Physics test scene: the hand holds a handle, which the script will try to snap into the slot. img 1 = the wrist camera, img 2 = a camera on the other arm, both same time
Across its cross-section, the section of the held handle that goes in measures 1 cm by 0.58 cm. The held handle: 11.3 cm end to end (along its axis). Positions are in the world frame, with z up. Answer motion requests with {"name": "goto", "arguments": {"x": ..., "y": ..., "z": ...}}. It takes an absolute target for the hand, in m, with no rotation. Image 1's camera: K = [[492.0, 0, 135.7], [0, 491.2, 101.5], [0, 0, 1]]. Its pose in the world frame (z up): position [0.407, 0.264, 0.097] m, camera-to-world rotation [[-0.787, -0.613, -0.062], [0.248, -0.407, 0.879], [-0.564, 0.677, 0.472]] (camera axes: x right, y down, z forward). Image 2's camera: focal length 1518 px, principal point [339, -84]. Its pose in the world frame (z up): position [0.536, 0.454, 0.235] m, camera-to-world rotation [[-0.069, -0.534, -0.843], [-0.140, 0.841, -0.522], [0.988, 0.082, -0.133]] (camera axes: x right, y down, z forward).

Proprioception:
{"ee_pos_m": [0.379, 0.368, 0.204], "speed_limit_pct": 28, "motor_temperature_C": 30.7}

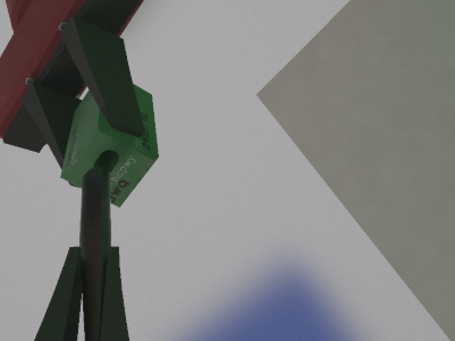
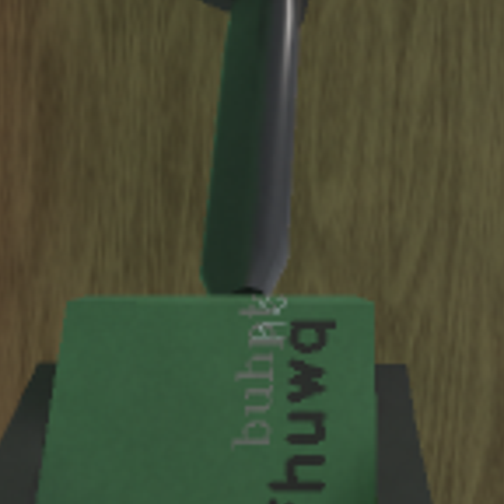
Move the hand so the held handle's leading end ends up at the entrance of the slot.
{"name": "goto", "arguments": {"x": 0.378, "y": 0.372, "z": 0.201}}
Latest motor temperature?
30.7 C
